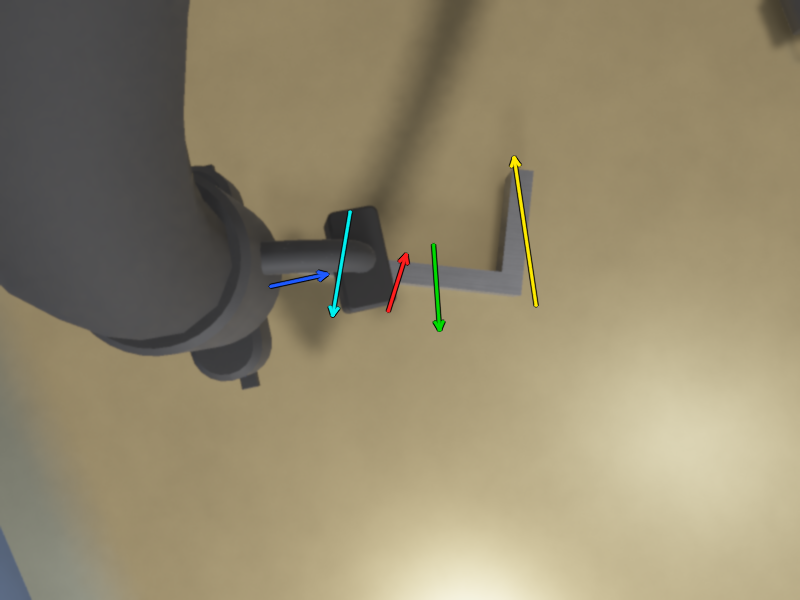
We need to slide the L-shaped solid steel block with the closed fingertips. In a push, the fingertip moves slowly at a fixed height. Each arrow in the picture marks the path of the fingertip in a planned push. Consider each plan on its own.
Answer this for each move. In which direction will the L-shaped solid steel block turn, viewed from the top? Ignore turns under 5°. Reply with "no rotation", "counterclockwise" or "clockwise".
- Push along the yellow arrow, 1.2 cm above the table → counterclockwise
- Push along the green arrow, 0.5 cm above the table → no rotation
